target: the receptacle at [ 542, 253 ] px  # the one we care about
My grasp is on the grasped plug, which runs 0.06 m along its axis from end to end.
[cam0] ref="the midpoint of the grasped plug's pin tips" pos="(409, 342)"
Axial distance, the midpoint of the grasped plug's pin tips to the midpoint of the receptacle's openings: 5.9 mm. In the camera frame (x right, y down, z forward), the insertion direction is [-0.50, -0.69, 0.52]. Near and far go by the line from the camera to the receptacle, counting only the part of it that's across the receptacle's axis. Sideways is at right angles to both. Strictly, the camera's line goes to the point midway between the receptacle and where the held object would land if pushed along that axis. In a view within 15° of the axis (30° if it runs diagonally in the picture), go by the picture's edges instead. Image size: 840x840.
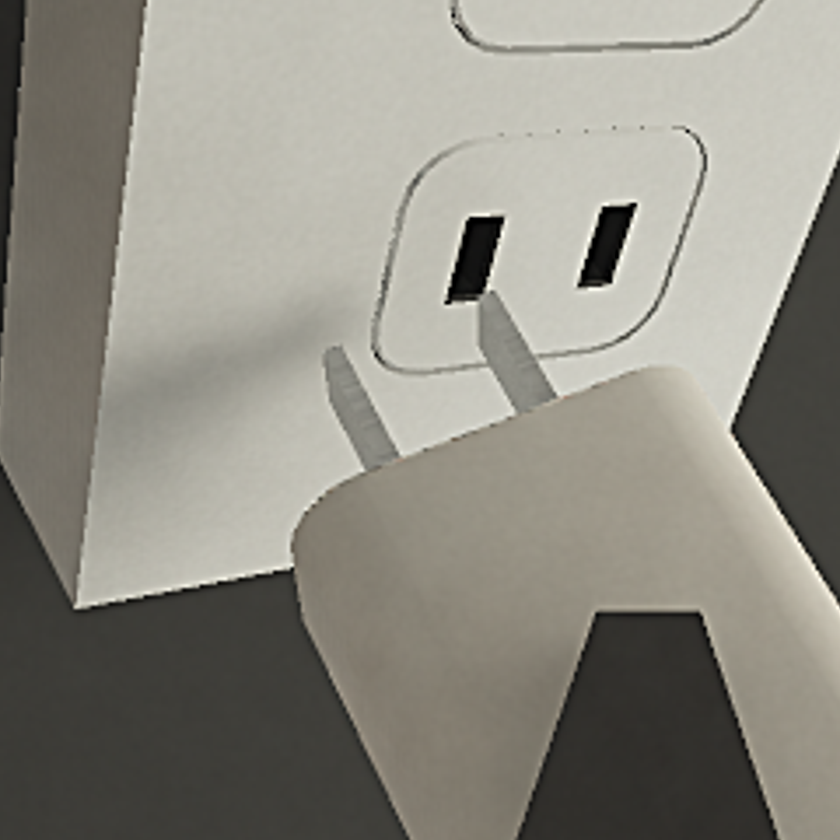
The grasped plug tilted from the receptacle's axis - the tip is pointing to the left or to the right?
Right
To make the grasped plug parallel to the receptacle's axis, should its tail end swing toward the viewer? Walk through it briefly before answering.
If it were straight, the grasped plug would be seen about 48° from end-on
It's seen about 56° from end-on
Its tail end leans 56 - 48 = 8° away from the viewer, so its tip points toward the viewer
Final answer: Yes
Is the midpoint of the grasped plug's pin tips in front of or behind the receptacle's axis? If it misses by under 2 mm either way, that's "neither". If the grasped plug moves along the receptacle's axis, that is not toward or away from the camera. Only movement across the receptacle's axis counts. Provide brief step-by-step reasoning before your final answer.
Tip at (409, 342), receptacle at (542, 253)
Gap along the axis ≈ 5.9 mm
Pushed straight in, it lands at (376, 295)
Its miss has a component of 66.7 px toward the viewer
Scale that way ≈ 8.59 px/mm
Offset = 66.7 / 8.59 = 7.8 mm
Final answer: In front
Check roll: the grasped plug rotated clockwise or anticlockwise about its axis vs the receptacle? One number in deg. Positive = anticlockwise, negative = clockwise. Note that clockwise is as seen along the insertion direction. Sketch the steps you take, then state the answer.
Across its tip, its midline runs from (323, 373) to (493, 312)
Matched to the receptacle, that would run from (326, 353) to (489, 332)
So it's rolled about 19° anticlockwise
Final answer: 19
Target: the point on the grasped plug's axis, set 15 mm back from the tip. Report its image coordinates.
(492, 491)
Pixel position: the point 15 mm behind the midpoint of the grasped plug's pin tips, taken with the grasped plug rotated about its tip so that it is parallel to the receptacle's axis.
(500, 469)
